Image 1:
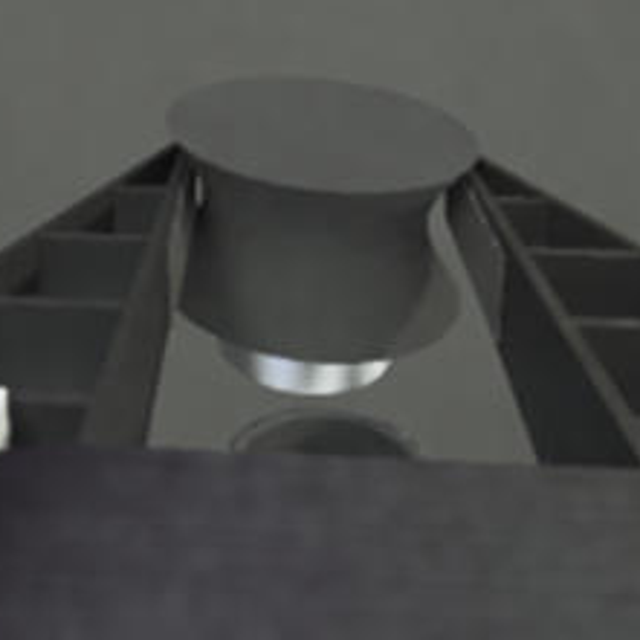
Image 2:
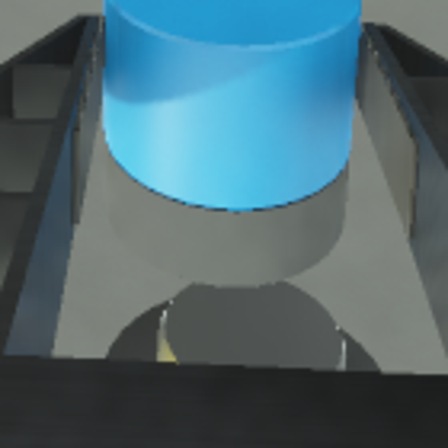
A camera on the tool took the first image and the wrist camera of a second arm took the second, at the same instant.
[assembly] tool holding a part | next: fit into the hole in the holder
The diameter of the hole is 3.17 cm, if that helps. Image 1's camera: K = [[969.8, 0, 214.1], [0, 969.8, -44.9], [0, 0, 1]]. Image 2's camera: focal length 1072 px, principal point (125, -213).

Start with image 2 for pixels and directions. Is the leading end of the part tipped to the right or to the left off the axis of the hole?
right
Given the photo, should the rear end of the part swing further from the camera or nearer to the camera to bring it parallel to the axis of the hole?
further
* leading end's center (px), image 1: (301, 339)
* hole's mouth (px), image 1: (328, 470)
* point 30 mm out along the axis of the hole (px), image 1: (332, 303)
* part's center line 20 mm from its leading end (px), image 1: (311, 224)
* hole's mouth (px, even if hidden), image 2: (223, 201)
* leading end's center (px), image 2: (252, 331)
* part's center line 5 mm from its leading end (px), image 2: (250, 358)
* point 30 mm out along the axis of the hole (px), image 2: (217, 358)
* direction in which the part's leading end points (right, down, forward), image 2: [0.05, -0.97, -0.23]
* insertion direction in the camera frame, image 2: [0.01, -0.96, -0.29]
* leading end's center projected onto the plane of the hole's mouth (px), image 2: (258, 201)
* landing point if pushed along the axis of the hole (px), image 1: (299, 477)
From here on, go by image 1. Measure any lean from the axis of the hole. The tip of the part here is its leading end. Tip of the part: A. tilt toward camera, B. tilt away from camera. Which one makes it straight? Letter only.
A
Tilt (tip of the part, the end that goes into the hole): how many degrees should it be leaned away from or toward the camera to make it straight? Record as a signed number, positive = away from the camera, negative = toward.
-2°
